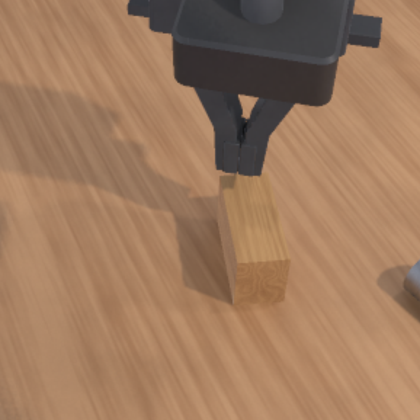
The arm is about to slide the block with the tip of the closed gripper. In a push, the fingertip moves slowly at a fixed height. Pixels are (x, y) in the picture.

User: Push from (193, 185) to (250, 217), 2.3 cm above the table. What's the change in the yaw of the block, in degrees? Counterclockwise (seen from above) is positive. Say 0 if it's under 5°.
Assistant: -33
